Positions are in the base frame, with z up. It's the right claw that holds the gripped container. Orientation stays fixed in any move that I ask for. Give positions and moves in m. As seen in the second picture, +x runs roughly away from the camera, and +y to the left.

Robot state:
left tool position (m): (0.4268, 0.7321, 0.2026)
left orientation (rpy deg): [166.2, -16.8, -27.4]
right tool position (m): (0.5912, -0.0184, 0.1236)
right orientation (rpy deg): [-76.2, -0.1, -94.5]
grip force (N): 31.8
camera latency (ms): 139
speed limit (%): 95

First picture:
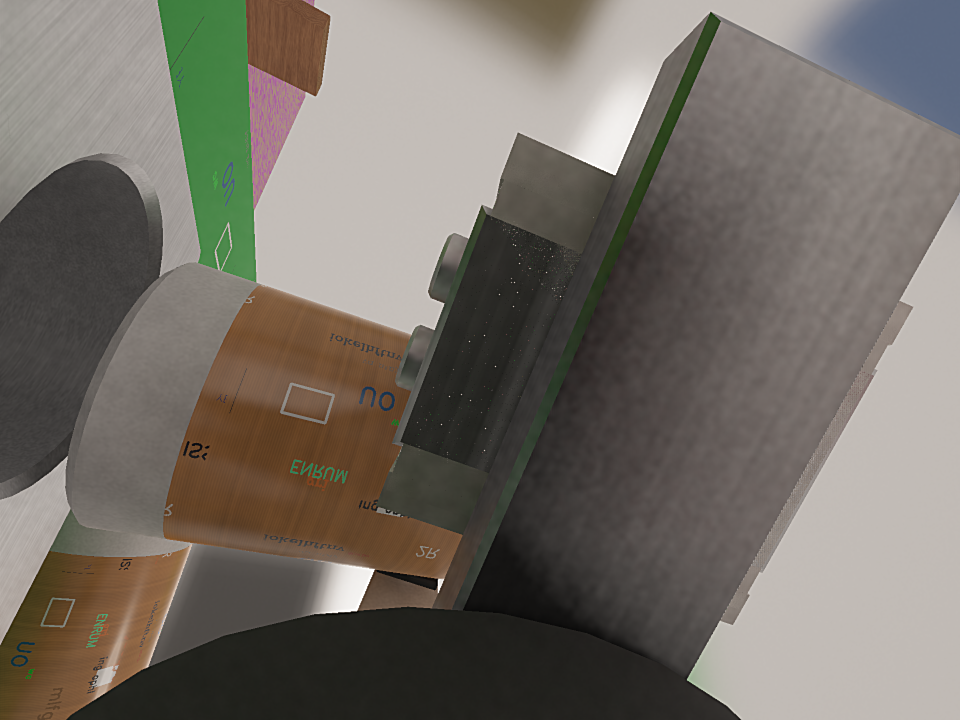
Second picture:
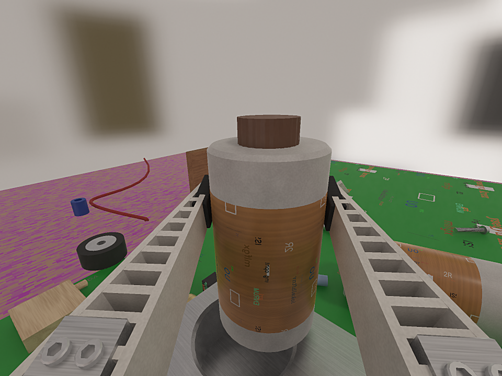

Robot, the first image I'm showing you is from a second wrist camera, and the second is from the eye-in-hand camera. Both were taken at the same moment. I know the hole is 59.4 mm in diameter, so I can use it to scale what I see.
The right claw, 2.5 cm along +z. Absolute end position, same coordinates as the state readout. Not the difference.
(0.5912, -0.0184, 0.1486)
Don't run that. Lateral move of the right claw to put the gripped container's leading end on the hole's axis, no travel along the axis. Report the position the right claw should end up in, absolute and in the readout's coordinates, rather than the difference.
(0.5827, -0.0048, 0.1236)
